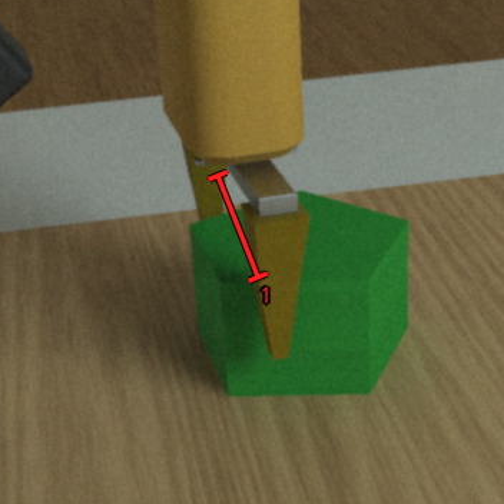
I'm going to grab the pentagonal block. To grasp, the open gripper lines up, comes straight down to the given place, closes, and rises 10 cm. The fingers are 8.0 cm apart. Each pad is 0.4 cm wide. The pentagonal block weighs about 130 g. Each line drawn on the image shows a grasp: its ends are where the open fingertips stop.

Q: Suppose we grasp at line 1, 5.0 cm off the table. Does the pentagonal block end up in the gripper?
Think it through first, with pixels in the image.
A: Open fingertips: [217, 175] and [258, 277]
Way in: clear.
Between the pads: nothing. They close 0.8 cm short of it.
Answer: No.
